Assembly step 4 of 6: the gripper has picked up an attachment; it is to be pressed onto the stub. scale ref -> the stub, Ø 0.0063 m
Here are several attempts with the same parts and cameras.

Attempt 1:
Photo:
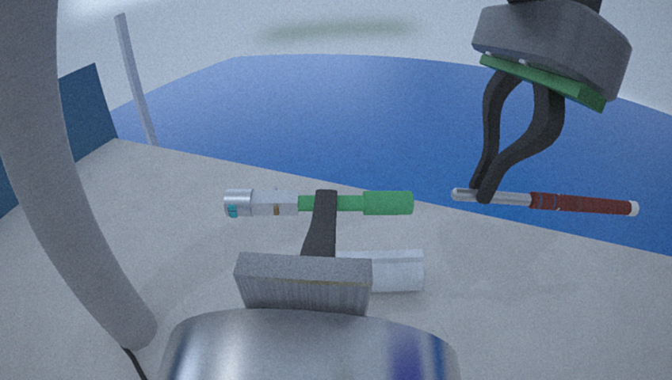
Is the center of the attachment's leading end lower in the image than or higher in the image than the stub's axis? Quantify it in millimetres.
5.7 mm lower

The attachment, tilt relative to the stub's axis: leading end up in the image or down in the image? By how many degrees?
4° up

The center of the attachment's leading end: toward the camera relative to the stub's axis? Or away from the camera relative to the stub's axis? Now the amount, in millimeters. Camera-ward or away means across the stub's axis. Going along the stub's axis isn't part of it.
7.1 mm toward

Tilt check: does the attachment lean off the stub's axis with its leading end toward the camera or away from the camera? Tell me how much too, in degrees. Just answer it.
6° away

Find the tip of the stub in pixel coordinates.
(452, 193)

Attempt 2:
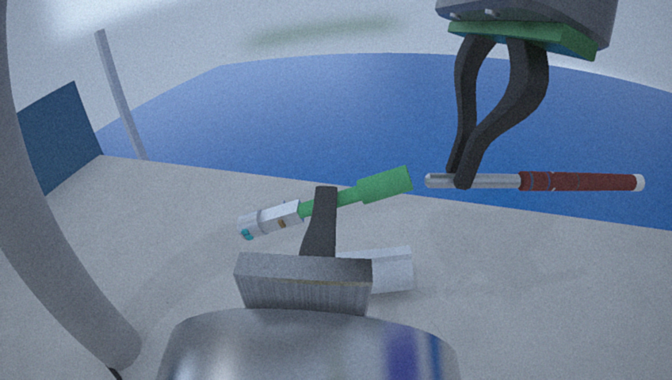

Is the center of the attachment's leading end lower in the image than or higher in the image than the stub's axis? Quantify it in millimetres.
1.4 mm higher

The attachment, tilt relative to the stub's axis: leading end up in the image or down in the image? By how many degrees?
17° up

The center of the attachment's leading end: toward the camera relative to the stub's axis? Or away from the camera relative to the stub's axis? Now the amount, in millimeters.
0.5 mm away

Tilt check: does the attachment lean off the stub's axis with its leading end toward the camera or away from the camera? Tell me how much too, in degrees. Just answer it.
13° toward

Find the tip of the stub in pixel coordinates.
(425, 180)

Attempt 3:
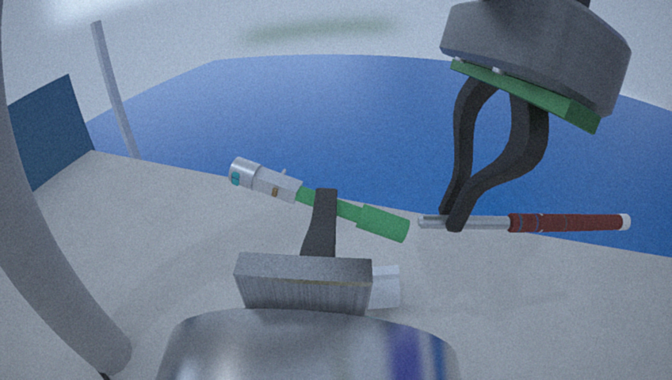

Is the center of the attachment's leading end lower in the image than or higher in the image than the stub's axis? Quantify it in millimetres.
4.6 mm lower

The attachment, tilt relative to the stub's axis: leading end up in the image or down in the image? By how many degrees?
18° down

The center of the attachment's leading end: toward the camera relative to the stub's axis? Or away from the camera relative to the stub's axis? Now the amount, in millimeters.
4.1 mm away

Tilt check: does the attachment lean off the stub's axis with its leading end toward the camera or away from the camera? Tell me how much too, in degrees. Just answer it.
1° toward

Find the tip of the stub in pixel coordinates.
(418, 221)

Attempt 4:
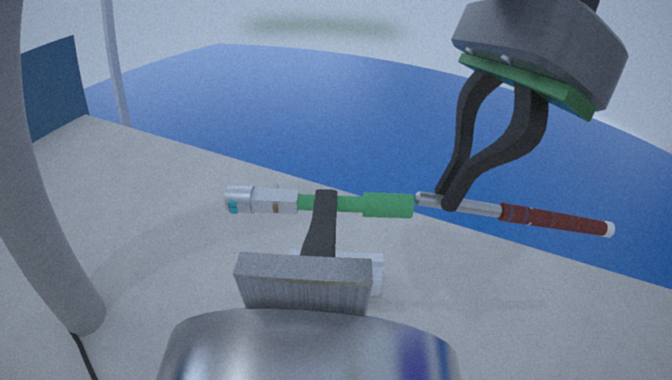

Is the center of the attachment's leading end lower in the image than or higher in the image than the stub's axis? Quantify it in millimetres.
4.1 mm lower

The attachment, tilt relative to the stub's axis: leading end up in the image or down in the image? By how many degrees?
7° up

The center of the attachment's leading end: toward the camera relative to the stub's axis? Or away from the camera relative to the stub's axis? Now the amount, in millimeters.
0.5 mm away

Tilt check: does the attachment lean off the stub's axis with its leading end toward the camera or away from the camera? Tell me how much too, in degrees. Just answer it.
3° toward

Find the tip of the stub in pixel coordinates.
(414, 197)

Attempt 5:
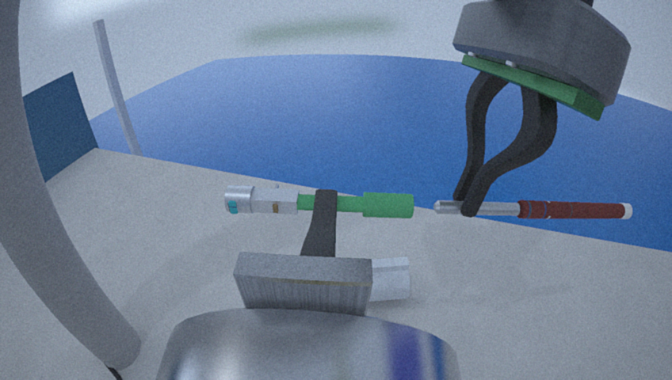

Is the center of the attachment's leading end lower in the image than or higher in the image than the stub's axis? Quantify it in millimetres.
0.0 mm

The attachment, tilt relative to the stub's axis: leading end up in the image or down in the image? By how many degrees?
0°

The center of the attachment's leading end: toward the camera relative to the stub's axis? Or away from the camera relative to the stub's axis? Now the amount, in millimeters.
0.0 mm

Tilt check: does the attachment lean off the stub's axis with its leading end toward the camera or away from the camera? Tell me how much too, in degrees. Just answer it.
0°

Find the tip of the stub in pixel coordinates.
(434, 207)

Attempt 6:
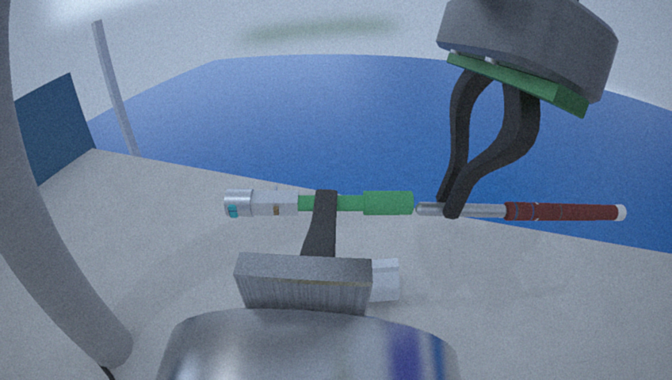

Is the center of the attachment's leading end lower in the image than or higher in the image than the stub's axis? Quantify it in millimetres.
2.6 mm higher

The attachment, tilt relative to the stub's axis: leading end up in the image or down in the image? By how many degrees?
2° up

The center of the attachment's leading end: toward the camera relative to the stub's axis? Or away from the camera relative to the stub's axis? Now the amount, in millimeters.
3.1 mm away

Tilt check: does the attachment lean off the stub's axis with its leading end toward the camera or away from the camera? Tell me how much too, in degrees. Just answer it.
2° away

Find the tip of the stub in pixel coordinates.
(416, 208)

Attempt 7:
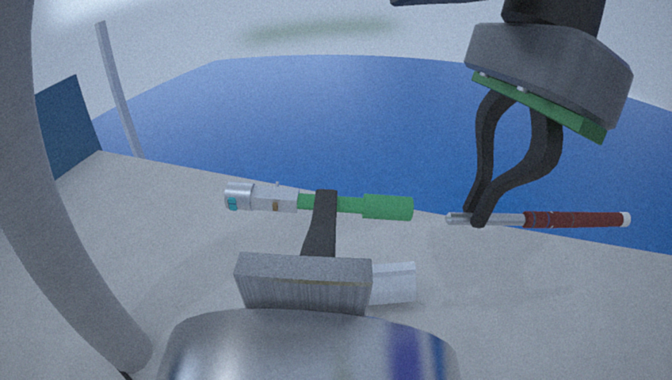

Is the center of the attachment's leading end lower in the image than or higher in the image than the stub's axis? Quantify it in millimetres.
3.9 mm higher

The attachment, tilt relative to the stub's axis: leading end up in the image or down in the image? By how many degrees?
2° down

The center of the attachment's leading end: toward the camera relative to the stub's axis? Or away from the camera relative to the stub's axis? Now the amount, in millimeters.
7.1 mm toward

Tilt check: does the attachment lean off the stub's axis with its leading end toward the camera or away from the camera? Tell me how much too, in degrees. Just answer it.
1° away

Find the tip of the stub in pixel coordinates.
(446, 218)

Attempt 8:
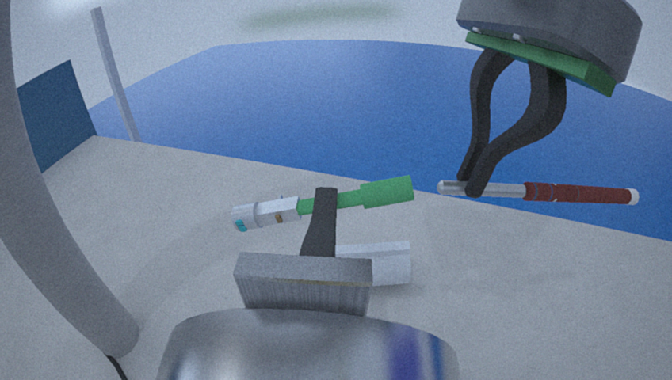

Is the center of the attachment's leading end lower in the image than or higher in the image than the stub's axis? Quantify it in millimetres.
0.6 mm lower

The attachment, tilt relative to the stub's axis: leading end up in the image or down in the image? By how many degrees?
13° up

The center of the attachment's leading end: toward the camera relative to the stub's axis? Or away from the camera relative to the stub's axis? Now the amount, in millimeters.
1.7 mm toward

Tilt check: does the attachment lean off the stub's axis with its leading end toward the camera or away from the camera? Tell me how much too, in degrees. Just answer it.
11° toward

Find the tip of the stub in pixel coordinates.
(438, 187)
